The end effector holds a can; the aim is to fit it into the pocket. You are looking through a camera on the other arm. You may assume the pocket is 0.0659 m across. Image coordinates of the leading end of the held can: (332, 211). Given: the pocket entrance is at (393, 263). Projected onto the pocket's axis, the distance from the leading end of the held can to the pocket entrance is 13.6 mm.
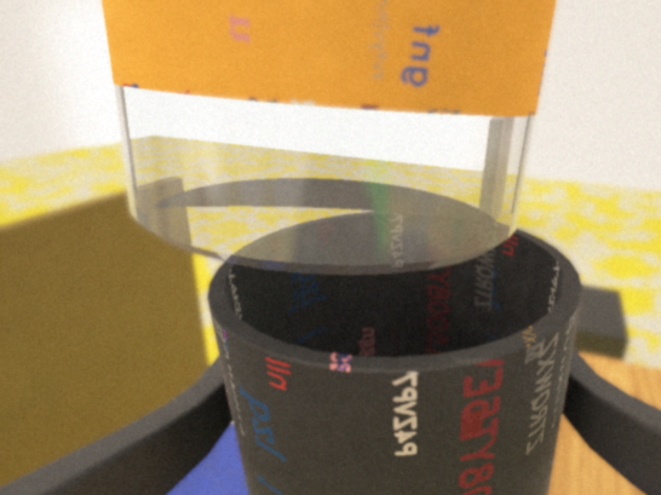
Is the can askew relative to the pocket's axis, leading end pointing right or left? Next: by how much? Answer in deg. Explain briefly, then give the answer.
Leading end at (332, 211)
30 mm back along its center line: (338, 20)
If it were straight, that would be at (317, 19)
The difference has a component of 19.9 px right
At about 6.62 px/mm, that's 19.9 / 6.62 = 3.0 mm
Its rear end leans asin(3.0 / 30) = 6° that way, so its leading end points left
Answer: Left, 6°
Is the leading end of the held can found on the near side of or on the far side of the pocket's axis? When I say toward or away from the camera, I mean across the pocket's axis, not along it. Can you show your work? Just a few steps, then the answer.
Leading end at (332, 211), pocket at (393, 263)
Gap along the axis ≈ 13.6 mm
Pushed straight in, it lands at (338, 280)
Its miss has a component of 14.1 px to the near side
Scale that way ≈ 2.12 px/mm
Offset = 14.1 / 2.12 = 6.7 mm
Answer: Near side
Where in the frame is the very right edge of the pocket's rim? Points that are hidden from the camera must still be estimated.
(552, 256)
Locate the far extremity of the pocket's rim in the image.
(384, 214)
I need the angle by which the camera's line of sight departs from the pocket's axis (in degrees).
66°
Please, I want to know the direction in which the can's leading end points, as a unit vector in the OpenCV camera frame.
[-0.07, 0.92, 0.38]
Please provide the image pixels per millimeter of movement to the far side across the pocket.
2.0
